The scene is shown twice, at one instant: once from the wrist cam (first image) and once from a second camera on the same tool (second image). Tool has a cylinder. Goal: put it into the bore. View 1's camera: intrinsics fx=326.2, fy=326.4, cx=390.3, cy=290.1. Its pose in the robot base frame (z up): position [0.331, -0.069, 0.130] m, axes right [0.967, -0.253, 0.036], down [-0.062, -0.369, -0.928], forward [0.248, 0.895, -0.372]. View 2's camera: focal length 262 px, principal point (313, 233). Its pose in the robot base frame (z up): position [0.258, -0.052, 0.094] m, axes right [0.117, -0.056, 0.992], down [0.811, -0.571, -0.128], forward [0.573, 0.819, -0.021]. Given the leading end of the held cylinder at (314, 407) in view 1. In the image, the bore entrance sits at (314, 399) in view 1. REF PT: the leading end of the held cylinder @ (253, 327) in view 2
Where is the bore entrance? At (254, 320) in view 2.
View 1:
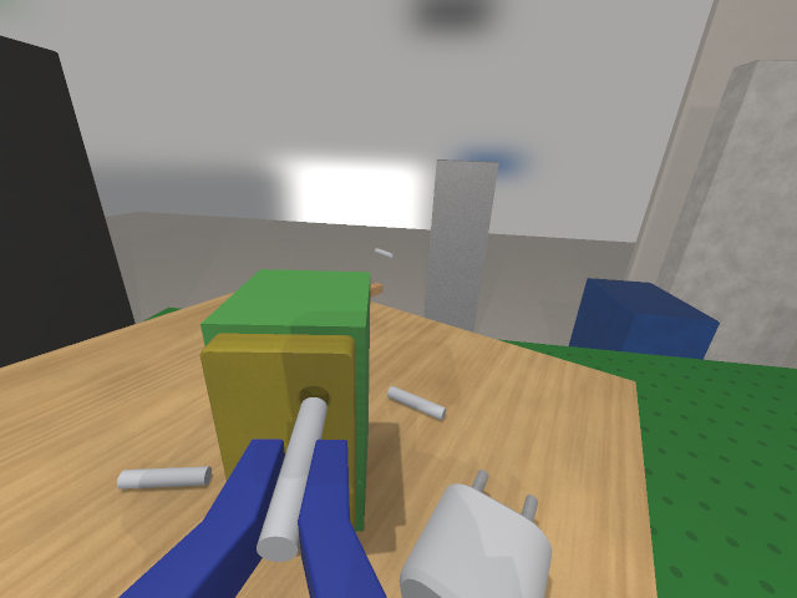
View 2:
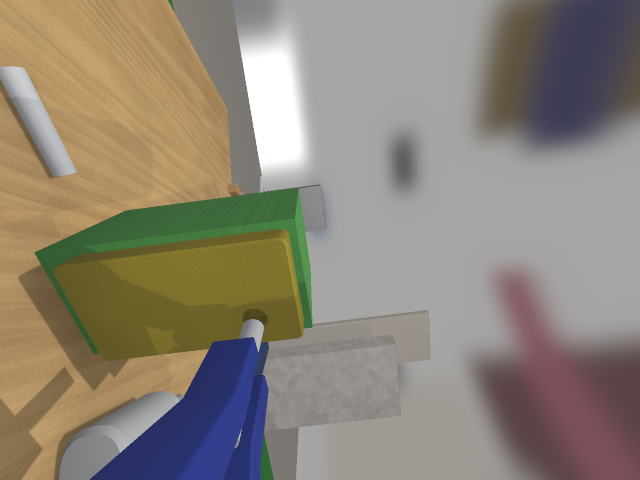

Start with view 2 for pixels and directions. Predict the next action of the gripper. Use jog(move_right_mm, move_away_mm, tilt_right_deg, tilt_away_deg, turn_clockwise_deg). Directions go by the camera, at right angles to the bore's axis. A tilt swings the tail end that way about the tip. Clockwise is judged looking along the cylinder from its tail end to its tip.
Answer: jog(-0.3, -0.5, 0, 0, 0)
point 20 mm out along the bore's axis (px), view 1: (296, 463)
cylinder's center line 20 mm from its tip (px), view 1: (296, 476)
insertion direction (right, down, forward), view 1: [-0.03, -0.37, 0.93]
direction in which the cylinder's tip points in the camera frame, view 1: [-0.03, -0.38, 0.92]
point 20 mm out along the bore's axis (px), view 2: (241, 370)
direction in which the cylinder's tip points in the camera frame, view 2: [-0.02, -0.38, 0.93]
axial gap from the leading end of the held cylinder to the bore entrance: 3.0 mm
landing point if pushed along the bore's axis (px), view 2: (255, 321)
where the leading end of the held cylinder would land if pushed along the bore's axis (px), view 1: (316, 399)
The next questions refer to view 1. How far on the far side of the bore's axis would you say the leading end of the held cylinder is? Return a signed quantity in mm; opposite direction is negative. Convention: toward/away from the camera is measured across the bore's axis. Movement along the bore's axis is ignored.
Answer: -0.2
